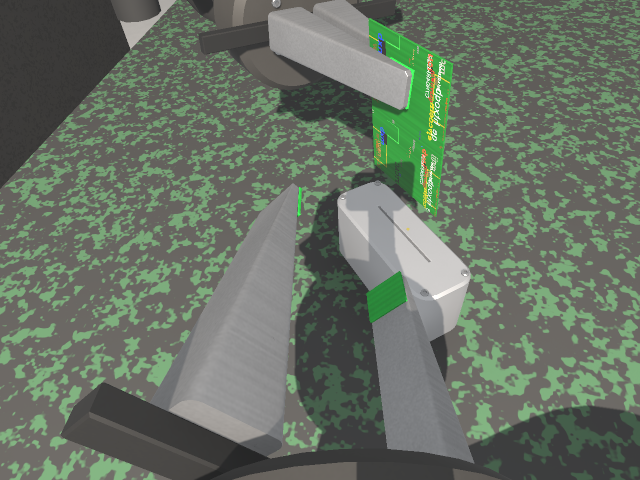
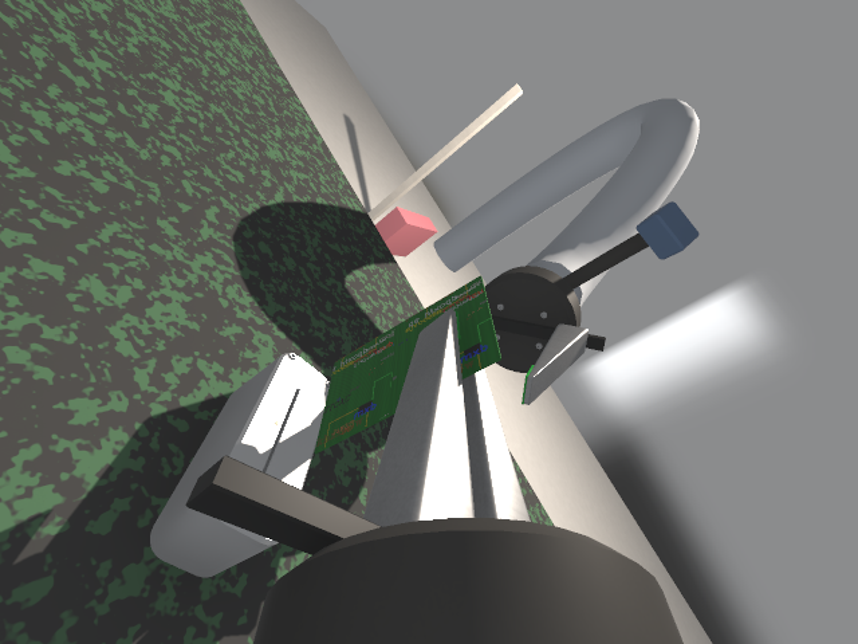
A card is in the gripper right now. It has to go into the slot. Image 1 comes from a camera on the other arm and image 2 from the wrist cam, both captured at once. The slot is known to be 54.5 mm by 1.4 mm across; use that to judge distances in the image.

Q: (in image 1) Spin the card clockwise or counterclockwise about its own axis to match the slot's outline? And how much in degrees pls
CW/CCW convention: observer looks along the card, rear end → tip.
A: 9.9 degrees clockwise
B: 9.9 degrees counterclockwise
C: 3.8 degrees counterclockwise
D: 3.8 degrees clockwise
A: D
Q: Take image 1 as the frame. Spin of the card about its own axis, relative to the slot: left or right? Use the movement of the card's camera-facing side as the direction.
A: right
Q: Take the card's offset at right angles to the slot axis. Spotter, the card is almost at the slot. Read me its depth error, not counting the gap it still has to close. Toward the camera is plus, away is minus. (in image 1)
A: -2.2 mm
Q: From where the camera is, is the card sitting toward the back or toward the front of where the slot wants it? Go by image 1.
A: back
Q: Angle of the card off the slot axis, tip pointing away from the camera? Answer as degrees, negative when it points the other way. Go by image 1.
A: 3.8
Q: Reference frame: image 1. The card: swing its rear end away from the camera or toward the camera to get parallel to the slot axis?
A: away
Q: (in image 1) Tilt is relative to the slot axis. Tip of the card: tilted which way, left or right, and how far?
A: 3.1° to the right
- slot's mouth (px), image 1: [402, 231]
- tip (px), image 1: [403, 188]
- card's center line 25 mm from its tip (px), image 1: [404, 153]
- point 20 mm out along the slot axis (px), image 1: [405, 207]
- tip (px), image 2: [326, 403]
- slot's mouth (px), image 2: [282, 427]
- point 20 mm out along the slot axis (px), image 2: [309, 409]
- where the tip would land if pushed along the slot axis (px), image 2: [281, 432]
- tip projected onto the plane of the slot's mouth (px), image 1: [399, 228]
